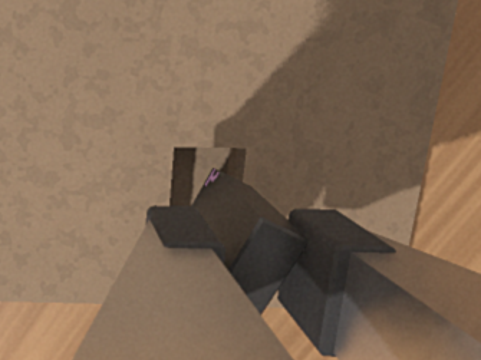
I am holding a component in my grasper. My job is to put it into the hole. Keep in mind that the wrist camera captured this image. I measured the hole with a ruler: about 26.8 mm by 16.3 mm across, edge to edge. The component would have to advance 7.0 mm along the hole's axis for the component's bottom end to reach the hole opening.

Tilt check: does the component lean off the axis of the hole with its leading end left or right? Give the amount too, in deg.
1° left
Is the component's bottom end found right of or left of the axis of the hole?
Left
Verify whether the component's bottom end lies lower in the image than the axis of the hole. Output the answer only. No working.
Yes
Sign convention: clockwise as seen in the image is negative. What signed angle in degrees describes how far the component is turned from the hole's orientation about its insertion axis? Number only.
-25
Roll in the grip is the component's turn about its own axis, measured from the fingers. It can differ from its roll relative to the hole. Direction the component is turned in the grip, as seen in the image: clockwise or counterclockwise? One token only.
clockwise
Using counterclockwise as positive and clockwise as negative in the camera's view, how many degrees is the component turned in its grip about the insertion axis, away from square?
-25°
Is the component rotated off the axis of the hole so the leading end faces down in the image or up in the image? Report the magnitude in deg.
2° up
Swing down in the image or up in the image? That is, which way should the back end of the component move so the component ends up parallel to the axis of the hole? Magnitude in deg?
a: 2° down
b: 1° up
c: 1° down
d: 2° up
d
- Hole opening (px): (204, 205)
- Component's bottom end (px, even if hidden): (208, 216)
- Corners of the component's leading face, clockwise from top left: (213, 170), (247, 186), (203, 260), (169, 245)
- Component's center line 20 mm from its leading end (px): (230, 247)
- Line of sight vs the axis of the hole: 19°
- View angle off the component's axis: 22°
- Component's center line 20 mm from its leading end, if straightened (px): (229, 245)
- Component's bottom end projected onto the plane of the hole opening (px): (201, 208)
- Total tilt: 2°
